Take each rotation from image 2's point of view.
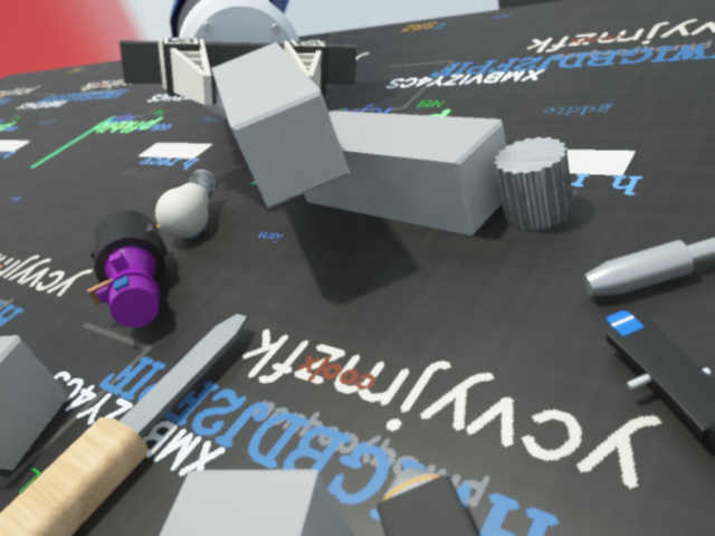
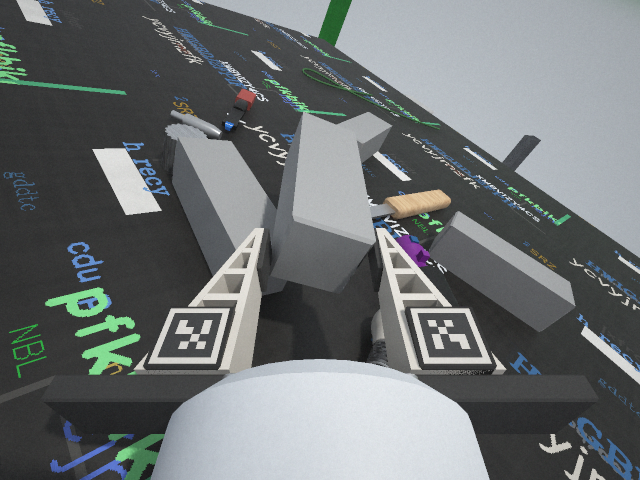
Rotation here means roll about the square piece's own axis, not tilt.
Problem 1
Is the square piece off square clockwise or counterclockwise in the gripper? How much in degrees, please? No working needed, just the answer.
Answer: clockwise, 22°
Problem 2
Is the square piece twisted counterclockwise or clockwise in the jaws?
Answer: clockwise
